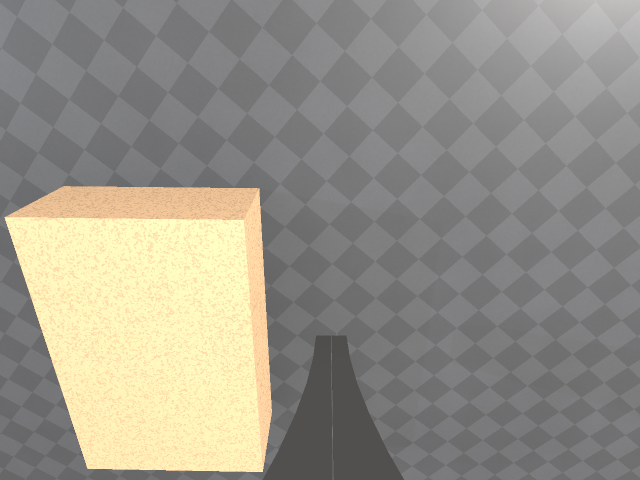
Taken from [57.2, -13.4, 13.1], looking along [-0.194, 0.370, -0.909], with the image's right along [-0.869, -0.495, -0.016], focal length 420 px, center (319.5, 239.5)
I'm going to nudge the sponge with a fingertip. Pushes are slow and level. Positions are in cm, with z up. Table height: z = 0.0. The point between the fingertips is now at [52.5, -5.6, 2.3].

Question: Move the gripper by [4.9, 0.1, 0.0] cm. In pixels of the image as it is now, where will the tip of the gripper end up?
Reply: [191, 292]

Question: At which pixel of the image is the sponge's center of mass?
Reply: [168, 336]

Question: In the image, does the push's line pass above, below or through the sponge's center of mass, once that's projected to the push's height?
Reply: Above it

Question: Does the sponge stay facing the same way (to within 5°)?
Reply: No.

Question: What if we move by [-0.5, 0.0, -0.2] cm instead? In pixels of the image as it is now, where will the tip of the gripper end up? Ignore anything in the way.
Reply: [343, 357]

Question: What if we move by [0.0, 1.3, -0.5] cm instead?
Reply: [312, 371]

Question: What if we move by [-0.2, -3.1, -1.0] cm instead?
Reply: [385, 271]

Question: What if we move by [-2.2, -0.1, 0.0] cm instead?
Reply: [390, 379]

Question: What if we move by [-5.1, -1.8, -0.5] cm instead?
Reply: [485, 369]

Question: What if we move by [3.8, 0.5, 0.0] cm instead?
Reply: [219, 317]

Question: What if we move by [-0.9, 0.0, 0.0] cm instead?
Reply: [355, 366]
